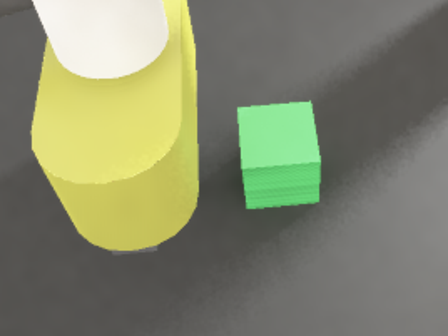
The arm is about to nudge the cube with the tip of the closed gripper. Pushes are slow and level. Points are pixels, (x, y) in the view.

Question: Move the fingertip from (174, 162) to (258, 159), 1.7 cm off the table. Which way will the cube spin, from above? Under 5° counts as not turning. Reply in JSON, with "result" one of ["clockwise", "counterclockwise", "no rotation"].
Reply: {"result": "no rotation"}
